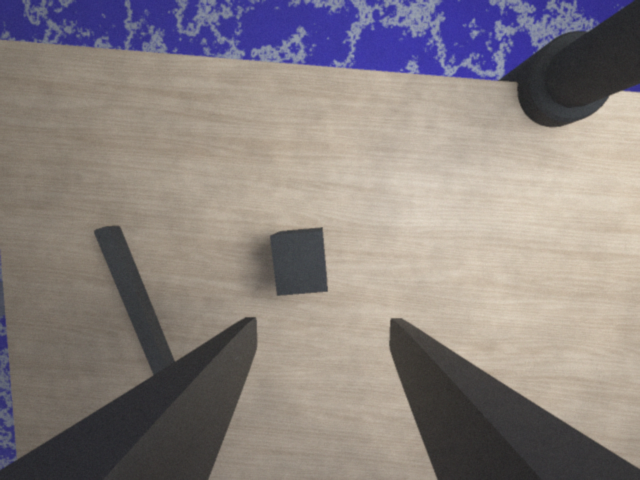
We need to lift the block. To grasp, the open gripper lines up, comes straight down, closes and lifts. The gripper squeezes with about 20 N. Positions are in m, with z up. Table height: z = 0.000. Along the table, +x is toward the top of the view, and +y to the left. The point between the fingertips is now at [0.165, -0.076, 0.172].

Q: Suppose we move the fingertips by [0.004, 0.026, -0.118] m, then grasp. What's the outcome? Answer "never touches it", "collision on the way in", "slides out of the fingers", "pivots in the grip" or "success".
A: success
